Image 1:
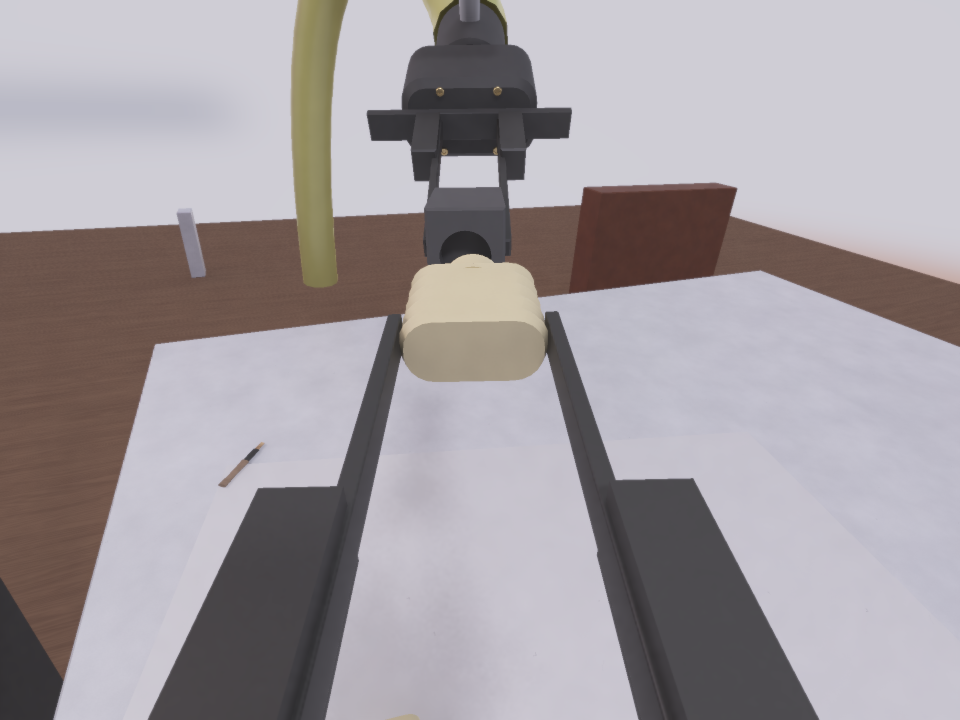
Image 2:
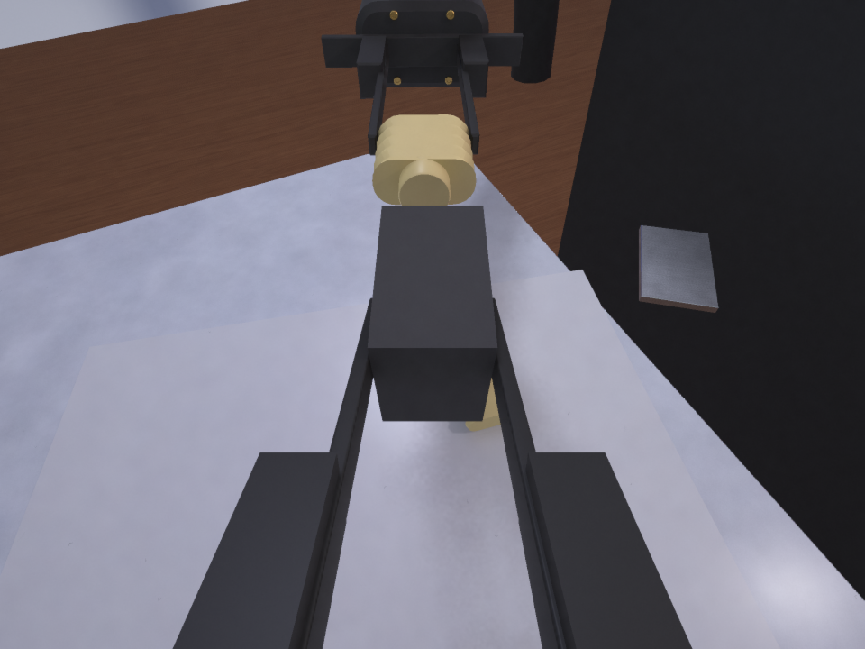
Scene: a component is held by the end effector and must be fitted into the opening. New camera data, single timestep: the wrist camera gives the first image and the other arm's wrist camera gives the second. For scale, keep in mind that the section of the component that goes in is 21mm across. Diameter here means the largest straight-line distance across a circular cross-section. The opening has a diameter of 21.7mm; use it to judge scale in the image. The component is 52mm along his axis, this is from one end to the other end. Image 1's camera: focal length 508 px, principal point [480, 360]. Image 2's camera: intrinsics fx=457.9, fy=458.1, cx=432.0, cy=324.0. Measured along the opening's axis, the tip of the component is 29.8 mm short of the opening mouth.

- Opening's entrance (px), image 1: [465, 256]
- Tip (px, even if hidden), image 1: [472, 280]
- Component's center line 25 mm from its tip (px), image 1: [473, 310]
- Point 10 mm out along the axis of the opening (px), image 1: [464, 263]
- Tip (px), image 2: [424, 196]
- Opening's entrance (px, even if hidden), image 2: [433, 248]
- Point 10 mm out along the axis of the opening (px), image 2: [433, 229]
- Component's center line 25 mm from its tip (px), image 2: [424, 164]
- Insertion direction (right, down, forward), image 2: [0.00, 0.80, -0.59]
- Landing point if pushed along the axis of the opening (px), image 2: [423, 249]
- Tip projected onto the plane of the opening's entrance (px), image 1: [473, 258]
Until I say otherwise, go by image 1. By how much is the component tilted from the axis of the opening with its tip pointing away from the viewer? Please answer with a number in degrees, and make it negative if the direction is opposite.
-5
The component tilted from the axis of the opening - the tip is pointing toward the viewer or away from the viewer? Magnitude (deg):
Toward, 5°
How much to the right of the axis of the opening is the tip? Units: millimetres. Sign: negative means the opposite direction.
3
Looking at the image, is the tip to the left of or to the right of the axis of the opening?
Right
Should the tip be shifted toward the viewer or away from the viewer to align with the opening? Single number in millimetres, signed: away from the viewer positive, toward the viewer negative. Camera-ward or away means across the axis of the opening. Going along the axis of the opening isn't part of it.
0
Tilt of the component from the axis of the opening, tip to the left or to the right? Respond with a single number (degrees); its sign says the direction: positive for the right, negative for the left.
-1
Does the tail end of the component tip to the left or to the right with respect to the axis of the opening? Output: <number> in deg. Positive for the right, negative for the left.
1
